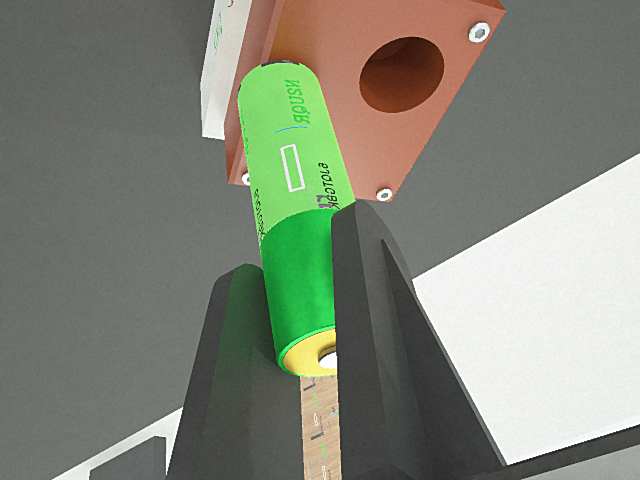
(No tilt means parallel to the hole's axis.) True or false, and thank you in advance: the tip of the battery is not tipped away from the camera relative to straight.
True
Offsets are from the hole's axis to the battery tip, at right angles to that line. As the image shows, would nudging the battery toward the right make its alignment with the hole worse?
No
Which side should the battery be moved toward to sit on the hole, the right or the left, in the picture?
right
